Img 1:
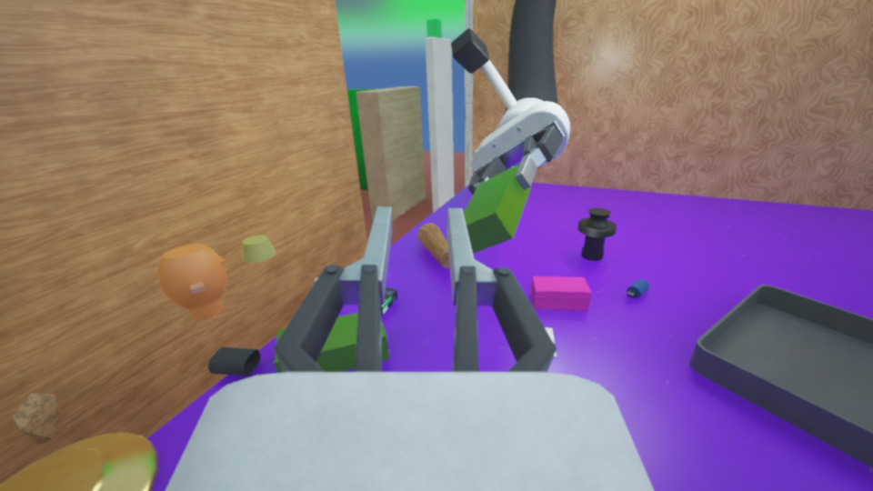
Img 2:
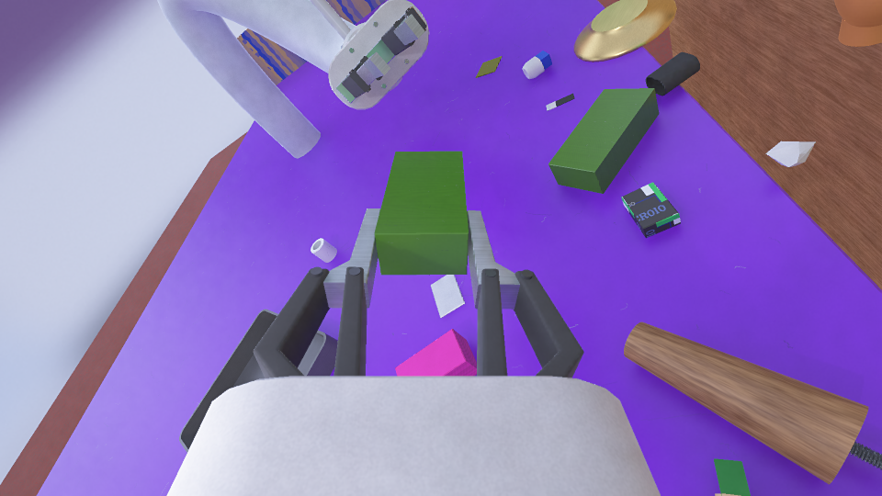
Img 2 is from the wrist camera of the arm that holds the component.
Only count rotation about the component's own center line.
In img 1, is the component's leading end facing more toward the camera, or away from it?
Toward
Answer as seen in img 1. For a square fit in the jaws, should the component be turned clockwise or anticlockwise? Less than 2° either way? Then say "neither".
Anticlockwise
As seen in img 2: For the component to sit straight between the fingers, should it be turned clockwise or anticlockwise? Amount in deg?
Clockwise, 3°
